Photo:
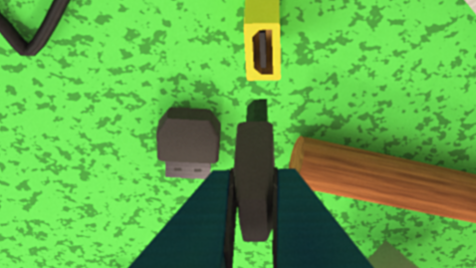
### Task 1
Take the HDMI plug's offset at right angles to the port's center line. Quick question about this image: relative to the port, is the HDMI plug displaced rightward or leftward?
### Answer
It's displaced leftward.

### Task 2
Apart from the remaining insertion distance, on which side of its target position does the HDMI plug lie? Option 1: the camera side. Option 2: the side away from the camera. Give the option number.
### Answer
2

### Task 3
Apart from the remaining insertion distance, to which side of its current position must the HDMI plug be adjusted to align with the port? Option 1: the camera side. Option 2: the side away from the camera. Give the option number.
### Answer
1

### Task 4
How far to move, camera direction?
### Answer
1 mm toward the camera.
